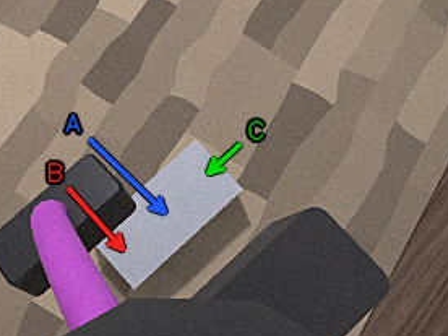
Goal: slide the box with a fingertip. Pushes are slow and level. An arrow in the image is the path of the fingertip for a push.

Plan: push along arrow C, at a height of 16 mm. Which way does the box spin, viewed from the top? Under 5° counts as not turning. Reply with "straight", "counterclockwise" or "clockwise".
straight
